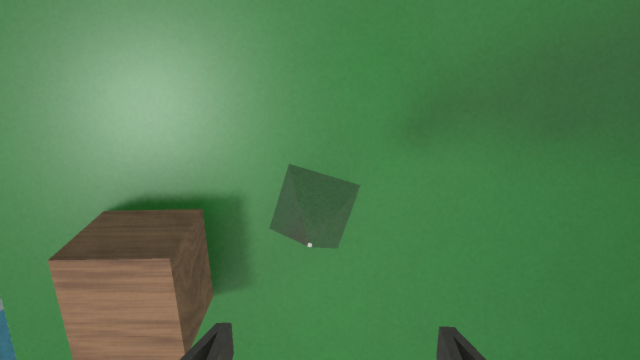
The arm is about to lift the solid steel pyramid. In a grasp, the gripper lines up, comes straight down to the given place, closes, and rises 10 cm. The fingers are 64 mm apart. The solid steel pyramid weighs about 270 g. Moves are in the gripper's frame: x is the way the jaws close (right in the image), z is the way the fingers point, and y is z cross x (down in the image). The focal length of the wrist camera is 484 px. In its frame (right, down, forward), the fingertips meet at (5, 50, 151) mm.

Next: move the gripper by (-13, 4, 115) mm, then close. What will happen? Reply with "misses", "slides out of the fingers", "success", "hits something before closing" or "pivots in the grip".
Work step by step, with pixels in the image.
Open fingertips: (253, 206) and (371, 207)
Their height above the table: 31 mm
Way in: clear.
The fingers overlap it by 6 mm from their tips.
They meet a corner or a slope.
That's too steep for friction to hold.
Answer: slides out of the fingers

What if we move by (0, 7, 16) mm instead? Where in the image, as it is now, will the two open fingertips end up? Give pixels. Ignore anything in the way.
(243, 324) and (427, 327)

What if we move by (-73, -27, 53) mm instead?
(74, 194) and (232, 196)

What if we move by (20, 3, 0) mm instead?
(296, 348) and (501, 352)

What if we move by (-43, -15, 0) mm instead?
(91, 295) and (298, 298)

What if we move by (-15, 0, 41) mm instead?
(217, 270) and (379, 272)
